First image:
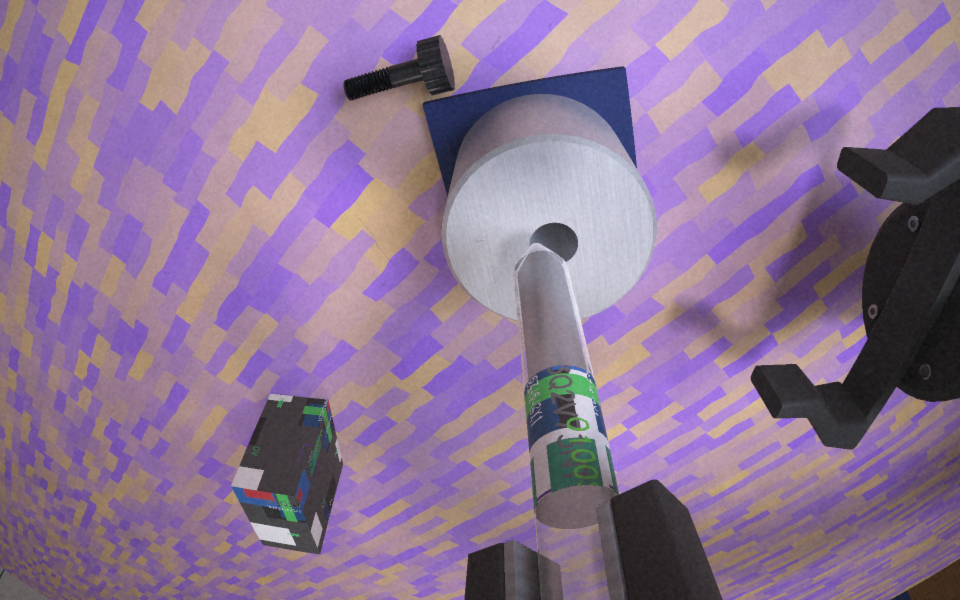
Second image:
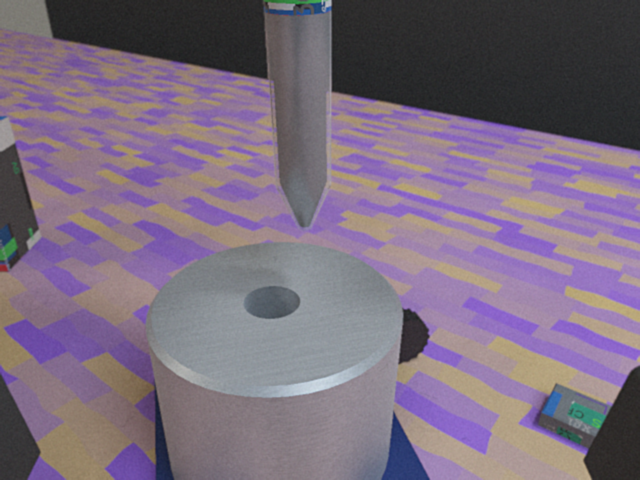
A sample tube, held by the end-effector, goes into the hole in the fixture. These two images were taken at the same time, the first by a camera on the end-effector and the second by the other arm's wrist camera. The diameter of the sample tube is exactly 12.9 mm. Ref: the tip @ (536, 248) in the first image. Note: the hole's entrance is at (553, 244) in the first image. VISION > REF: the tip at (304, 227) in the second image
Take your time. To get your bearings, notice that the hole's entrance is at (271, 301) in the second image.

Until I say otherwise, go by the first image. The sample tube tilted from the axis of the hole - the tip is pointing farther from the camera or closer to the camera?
closer
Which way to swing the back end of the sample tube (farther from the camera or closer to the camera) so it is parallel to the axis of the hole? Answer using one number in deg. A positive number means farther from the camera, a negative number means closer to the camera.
-2
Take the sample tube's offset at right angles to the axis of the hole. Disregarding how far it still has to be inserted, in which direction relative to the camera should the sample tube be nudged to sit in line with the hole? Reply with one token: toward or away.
away
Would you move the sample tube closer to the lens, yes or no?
No
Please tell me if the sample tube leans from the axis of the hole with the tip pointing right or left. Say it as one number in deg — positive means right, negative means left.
-2
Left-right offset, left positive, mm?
4.8 mm
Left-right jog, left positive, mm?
-4.8 mm
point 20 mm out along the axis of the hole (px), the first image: (559, 283)
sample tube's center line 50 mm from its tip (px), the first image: (561, 396)
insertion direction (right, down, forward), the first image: [0.04, -0.58, 0.81]
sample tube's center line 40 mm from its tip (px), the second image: (299, 56)
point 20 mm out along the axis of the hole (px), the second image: (269, 229)
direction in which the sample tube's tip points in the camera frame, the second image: [0.01, 0.86, 0.52]
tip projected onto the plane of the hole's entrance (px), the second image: (304, 286)
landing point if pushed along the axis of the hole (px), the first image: (533, 217)
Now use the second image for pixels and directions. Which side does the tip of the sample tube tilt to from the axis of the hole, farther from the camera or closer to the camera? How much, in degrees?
farther, 3°
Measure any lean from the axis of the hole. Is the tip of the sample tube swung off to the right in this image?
Yes.
